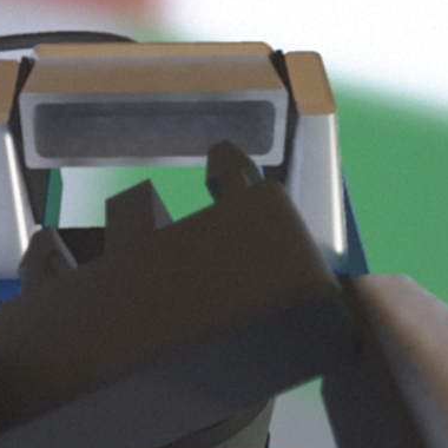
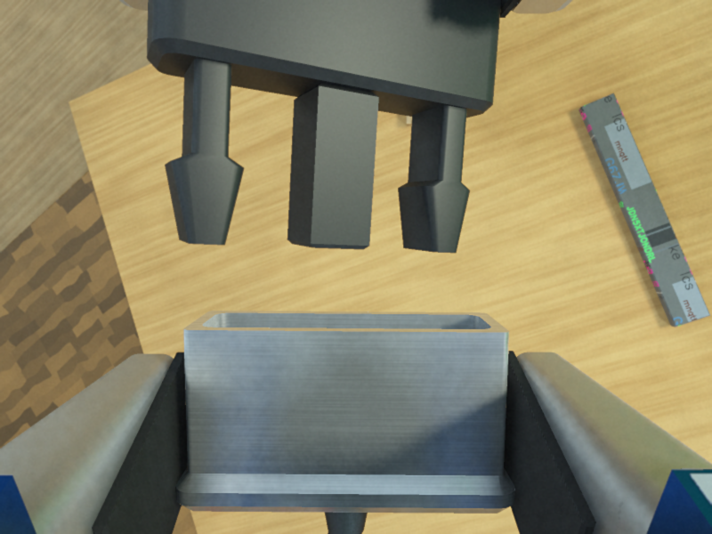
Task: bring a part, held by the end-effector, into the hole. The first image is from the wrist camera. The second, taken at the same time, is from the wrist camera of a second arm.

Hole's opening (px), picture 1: x=154, y=129
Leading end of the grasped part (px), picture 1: x=139, y=208
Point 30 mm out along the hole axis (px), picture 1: x=156, y=228
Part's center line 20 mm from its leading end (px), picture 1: x=146, y=284
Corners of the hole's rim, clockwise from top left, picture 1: x=30, y=103, x=276, y=100, x=272, y=155, x=35, y=158
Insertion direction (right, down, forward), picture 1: [-0.01, -0.46, 0.89]
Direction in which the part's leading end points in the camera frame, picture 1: [-0.06, -0.43, 0.90]
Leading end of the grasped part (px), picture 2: x=326, y=246
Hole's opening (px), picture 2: x=347, y=320
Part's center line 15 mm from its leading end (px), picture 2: x=333, y=117
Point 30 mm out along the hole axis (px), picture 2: x=348, y=93
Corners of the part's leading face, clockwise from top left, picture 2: x=178, y=239, x=423, y=248, x=458, y=253, x=189, y=244
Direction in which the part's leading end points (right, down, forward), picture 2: [-0.06, 0.99, 0.08]
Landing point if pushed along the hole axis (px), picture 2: x=326, y=334
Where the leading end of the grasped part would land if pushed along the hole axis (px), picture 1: x=140, y=176
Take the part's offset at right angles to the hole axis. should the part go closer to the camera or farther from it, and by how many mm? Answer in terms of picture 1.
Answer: closer to the camera, 8.1 mm
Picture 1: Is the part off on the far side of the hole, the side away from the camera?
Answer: Yes
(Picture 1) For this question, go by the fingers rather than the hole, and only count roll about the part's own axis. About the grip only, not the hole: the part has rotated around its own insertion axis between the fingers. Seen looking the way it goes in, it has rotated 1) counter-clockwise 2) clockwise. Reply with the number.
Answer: 1
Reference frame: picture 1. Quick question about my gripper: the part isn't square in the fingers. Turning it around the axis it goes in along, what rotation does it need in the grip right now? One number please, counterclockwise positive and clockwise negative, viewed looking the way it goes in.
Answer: -26°
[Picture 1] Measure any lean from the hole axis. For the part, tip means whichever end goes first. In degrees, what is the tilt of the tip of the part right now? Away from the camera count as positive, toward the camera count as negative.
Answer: +2°
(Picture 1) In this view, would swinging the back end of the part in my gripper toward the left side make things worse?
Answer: No
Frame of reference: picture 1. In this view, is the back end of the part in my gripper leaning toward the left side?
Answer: No
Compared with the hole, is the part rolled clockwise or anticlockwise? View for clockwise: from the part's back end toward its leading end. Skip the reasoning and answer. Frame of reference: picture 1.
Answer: Anticlockwise
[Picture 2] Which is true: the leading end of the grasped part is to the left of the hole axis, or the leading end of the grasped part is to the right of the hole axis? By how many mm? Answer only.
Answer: 2.6 mm left
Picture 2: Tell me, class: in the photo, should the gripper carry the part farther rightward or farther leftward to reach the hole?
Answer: It should carry it farther rightward.
